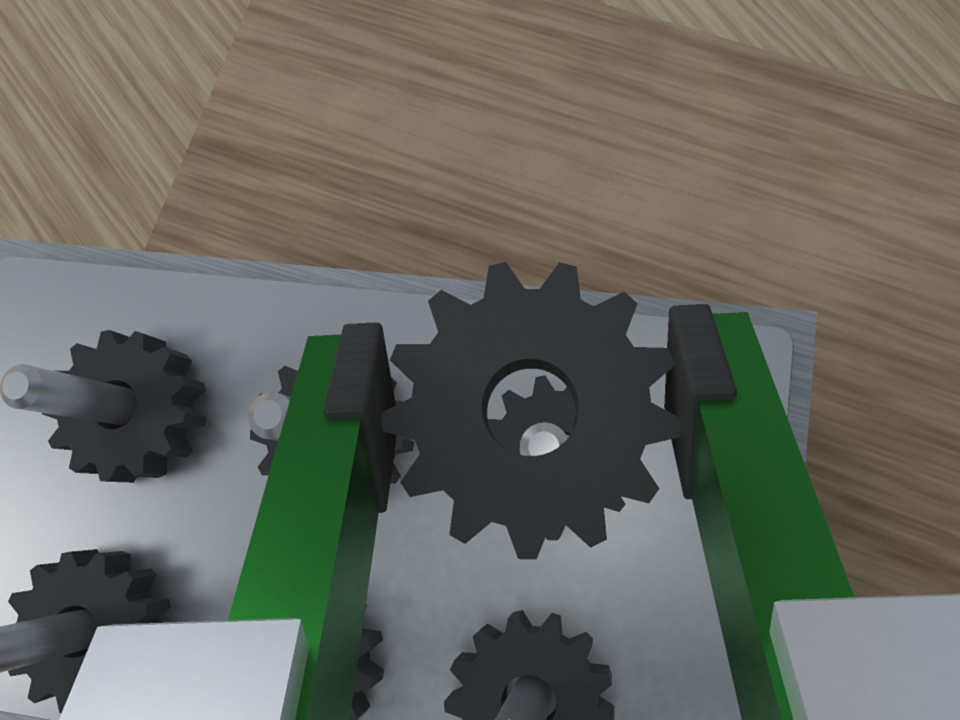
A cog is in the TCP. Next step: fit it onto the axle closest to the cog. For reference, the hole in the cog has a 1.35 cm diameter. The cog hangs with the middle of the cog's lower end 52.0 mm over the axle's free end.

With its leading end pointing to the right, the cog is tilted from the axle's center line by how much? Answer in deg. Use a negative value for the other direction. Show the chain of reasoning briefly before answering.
Leading end at (531, 412)
10 mm back along its center line: (530, 408)
If it were straight, that would be at (525, 406)
The difference has a component of 5.0 px to the right
At about 6.98 px/mm, that's 5.0 / 6.98 = 0.7 mm
Its tail end leans asin(0.7 / 10) = 4° that way, so its leading end points to the left
So: -4

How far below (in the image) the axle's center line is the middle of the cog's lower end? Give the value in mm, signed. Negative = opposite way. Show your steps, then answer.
Leading end at (531, 412), axle at (543, 446)
Gap along the axis ≈ 52.0 mm
Pushed straight on, it lands at (552, 435)
Its miss has a component of 10.9 px toward the top of the picture
Scale that way ≈ 4.83 px/mm
Offset = 10.9 / 4.83 = 2.3 mm
So: -2.3

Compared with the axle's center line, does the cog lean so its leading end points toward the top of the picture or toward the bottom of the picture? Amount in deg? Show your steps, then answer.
Leading end at (531, 412)
10 mm back along its center line: (530, 408)
If it were straight, that would be at (525, 406)
The difference has a component of 2.5 px toward the bottom of the picture
At about 6.98 px/mm, that's 2.5 / 6.98 = 0.4 mm
Its tail end leans asin(0.4 / 10) = 2° that way, so its leading end points toward the top of the picture
So: up, 2°

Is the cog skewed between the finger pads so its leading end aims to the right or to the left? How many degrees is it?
0°

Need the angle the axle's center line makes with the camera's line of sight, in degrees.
5°

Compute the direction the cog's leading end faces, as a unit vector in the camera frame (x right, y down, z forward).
[0.07, 0.11, 0.99]

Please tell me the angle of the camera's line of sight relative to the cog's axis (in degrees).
3°

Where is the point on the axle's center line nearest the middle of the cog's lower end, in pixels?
(519, 427)
